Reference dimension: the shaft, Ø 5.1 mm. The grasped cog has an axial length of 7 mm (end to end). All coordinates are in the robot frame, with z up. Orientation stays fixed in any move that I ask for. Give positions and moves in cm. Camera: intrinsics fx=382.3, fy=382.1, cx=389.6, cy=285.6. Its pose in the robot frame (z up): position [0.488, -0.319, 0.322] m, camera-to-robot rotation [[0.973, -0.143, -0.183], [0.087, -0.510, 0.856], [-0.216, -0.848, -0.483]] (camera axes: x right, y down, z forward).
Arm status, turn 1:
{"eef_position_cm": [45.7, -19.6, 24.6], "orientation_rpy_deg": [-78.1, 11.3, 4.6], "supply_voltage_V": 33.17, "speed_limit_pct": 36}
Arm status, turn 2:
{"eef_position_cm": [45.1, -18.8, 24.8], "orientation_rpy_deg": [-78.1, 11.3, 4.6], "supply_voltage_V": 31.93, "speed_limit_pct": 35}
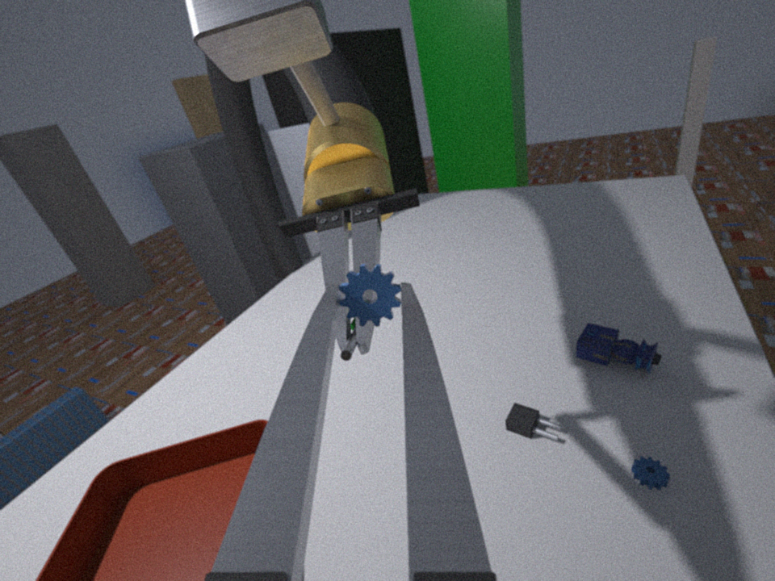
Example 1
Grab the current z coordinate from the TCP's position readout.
24.8
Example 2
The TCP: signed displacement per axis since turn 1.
[-0.6, 0.8, 0.2]
